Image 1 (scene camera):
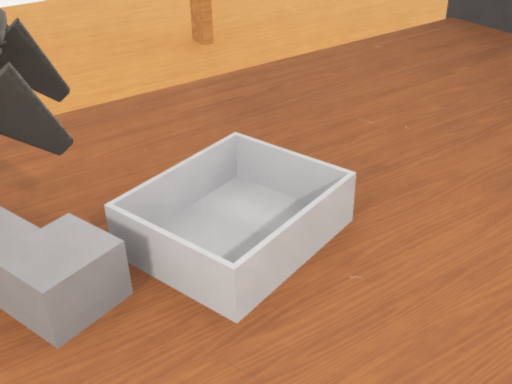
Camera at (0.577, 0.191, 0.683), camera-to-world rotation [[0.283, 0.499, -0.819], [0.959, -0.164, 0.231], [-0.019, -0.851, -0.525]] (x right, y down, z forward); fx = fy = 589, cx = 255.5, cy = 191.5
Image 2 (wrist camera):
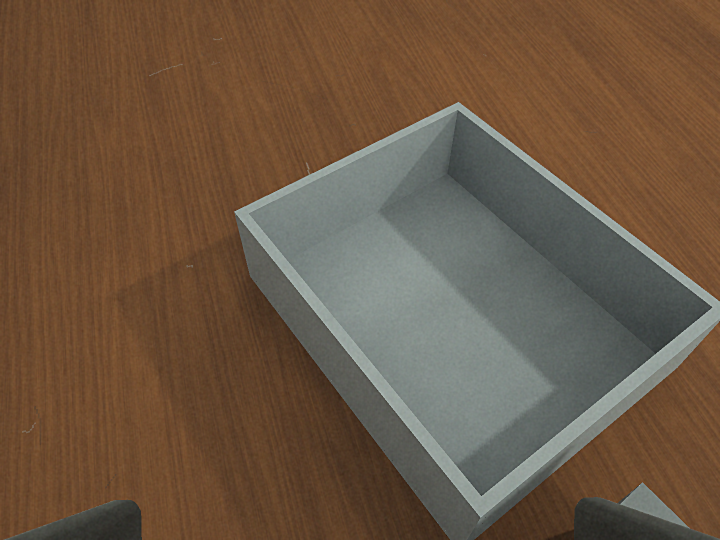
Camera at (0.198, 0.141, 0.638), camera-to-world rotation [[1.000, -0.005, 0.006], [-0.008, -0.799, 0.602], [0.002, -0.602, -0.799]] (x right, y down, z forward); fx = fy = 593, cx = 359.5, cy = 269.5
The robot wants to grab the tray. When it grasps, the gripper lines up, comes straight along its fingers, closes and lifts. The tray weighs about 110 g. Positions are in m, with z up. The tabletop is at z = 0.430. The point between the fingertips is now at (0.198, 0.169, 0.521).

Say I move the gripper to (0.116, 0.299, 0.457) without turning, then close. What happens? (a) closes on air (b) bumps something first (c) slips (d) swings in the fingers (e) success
b

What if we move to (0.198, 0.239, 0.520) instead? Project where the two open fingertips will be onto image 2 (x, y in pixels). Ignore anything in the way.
(200, 241) and (510, 240)

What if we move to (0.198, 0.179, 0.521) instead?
(153, 473) and (561, 471)

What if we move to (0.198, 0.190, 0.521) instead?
(163, 422) and (551, 420)
